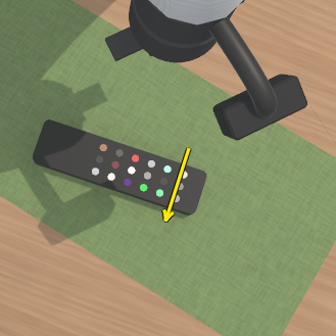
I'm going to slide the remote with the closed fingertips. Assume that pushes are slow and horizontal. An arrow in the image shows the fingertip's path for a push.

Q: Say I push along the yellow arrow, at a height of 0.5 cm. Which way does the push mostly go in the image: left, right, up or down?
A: down

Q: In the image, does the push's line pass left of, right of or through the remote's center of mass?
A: Right of it

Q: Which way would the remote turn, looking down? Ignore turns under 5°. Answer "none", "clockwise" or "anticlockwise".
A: clockwise
